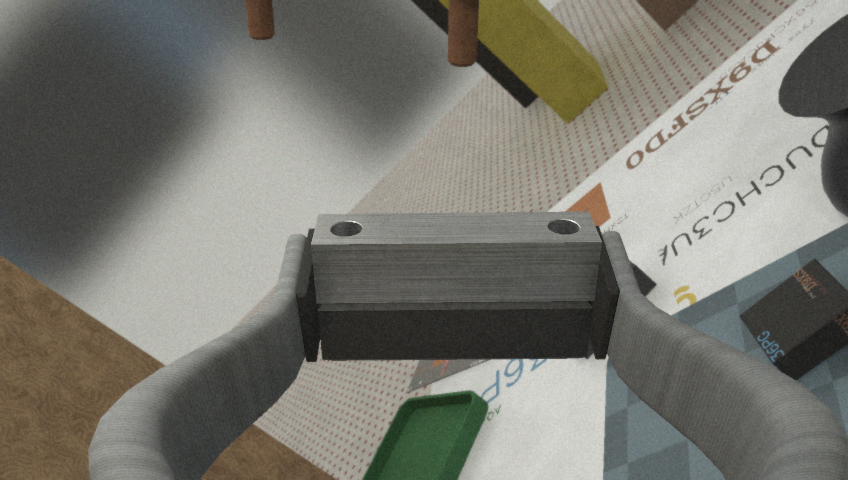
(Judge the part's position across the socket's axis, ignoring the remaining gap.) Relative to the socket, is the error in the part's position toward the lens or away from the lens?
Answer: Away from the lens
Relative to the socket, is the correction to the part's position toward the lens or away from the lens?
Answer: Toward the lens
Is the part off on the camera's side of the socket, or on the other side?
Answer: the other side
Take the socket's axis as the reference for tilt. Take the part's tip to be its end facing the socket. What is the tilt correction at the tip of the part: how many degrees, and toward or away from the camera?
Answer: 3° away from the camera
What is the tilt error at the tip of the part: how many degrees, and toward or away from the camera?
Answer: 3° toward the camera
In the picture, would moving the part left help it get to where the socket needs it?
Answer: No
